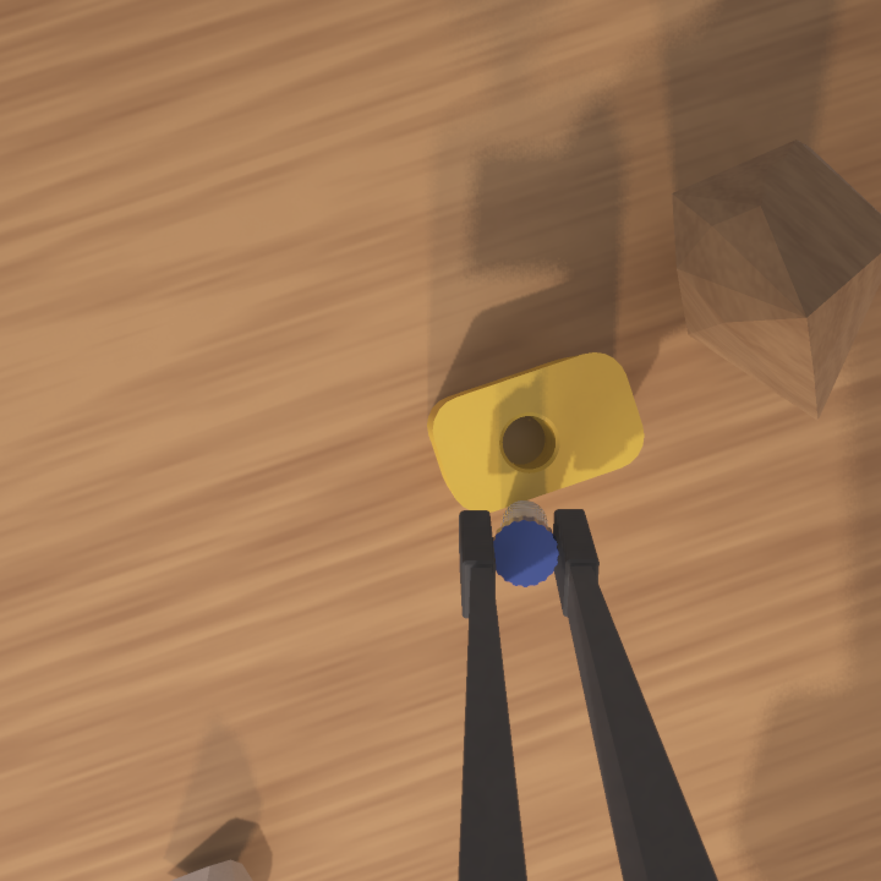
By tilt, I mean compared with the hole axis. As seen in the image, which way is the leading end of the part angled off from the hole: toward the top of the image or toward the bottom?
top

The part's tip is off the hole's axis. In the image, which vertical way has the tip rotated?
Up

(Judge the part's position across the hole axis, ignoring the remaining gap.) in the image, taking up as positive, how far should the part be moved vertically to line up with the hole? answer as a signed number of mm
+18.0 mm

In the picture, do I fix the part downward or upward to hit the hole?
Fix it upward in the picture.

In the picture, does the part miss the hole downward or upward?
It misses downward in the picture.

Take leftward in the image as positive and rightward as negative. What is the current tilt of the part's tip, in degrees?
-7.9°

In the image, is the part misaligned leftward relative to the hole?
Yes

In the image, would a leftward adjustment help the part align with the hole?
No
